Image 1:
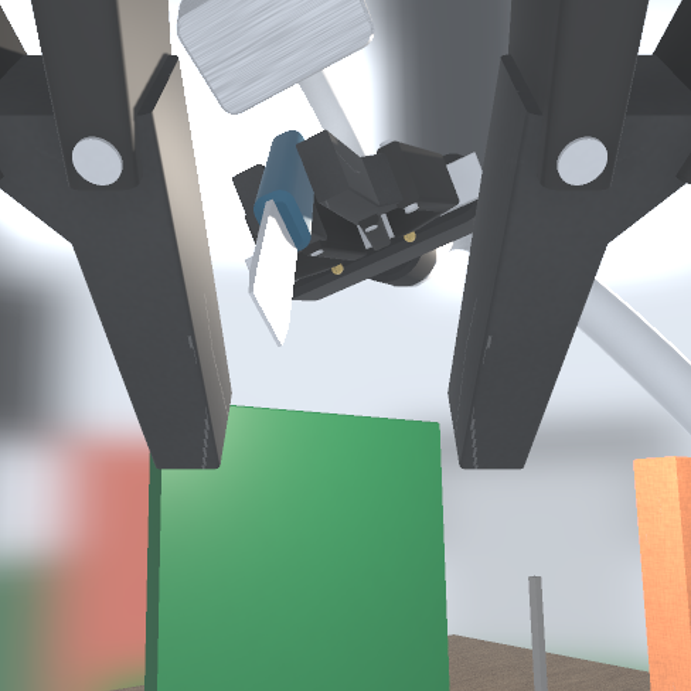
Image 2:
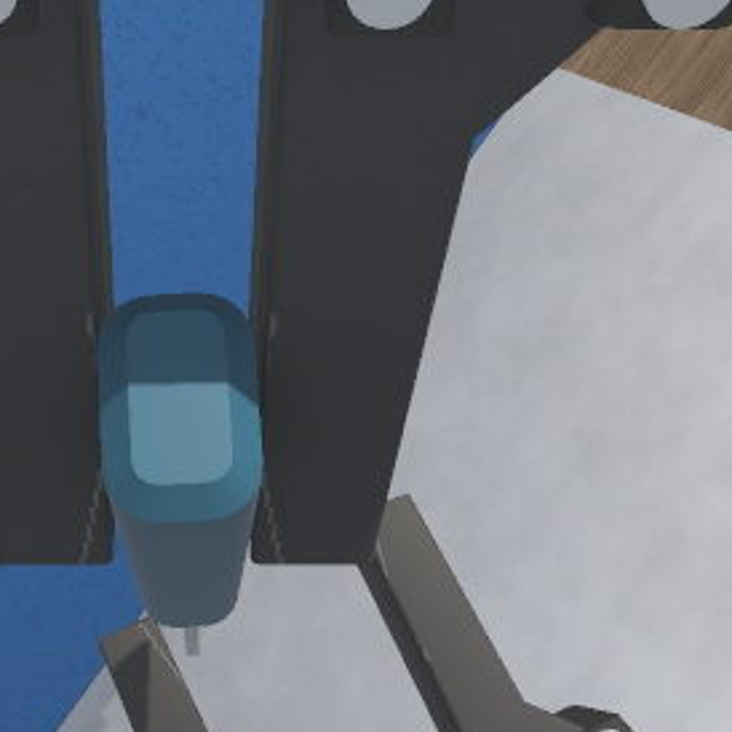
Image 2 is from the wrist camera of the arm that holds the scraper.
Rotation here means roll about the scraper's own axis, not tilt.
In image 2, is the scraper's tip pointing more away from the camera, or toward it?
Away
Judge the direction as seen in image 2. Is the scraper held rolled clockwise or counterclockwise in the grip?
Counterclockwise
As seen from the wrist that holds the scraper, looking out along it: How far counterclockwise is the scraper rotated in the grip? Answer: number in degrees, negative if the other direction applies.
3
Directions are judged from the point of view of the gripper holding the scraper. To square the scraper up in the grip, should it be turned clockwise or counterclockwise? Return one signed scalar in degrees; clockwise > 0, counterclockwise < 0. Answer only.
3
